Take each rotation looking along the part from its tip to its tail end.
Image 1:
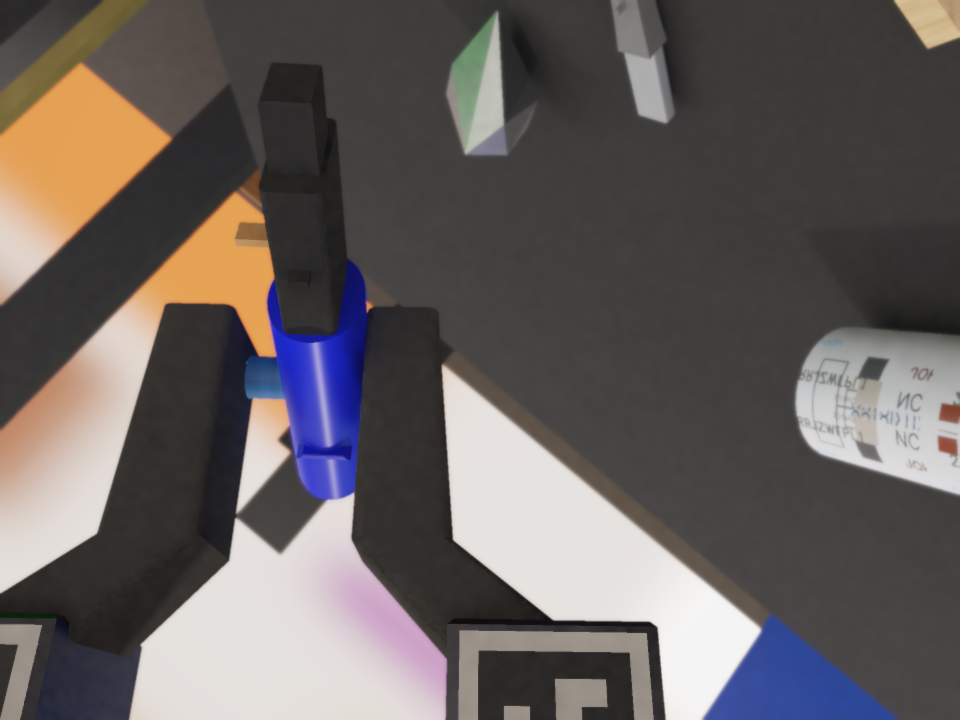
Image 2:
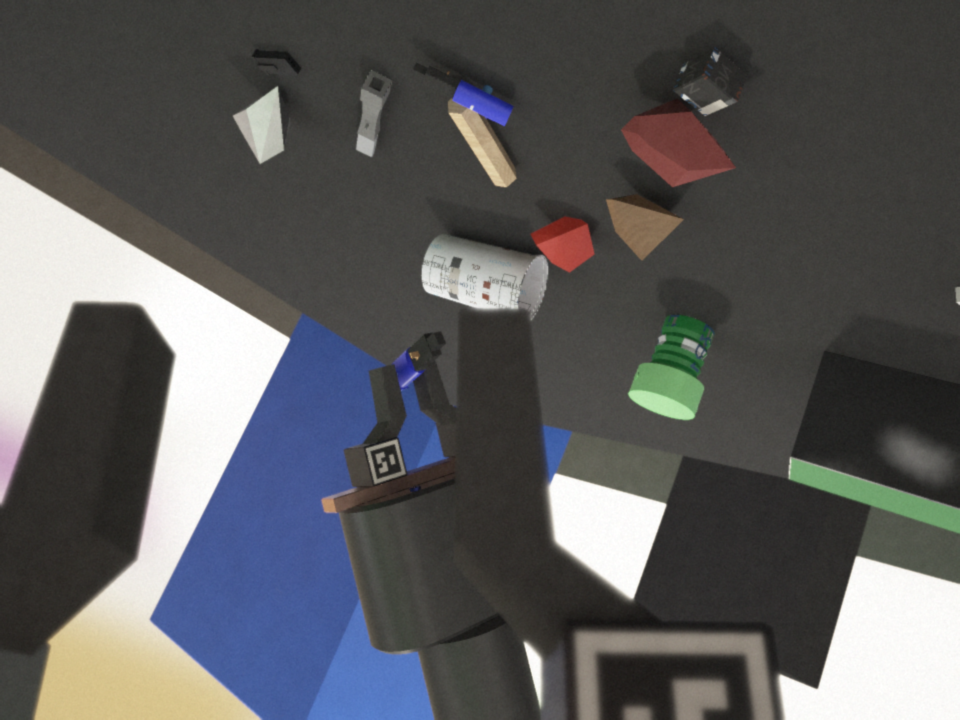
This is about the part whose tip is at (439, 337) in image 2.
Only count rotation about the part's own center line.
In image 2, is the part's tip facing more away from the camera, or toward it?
toward
